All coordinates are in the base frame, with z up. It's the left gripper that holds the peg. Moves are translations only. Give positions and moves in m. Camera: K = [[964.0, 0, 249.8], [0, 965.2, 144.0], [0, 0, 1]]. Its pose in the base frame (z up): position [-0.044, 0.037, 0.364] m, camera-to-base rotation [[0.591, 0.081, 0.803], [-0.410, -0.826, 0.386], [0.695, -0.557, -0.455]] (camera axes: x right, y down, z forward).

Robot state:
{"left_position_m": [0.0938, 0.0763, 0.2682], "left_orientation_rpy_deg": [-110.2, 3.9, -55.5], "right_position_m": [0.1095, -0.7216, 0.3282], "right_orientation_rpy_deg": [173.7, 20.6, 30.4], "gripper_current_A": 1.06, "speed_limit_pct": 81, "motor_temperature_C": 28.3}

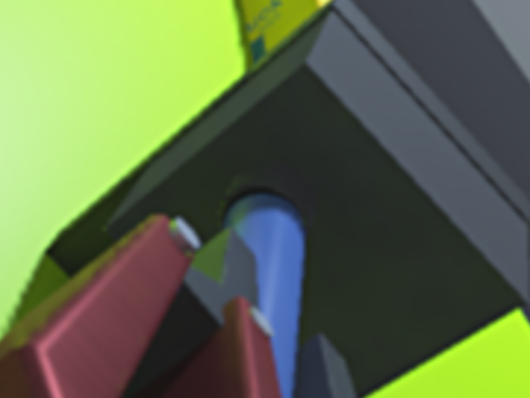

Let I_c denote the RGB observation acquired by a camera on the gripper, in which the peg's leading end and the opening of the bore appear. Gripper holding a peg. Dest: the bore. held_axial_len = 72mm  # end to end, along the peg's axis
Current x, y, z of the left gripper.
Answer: [0.0938, 0.0763, 0.2682]
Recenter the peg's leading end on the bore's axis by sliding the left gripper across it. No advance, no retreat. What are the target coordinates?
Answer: [0.0940, 0.0761, 0.2661]
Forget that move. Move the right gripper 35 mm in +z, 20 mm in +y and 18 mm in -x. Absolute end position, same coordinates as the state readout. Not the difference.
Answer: [0.0915, -0.7016, 0.3632]
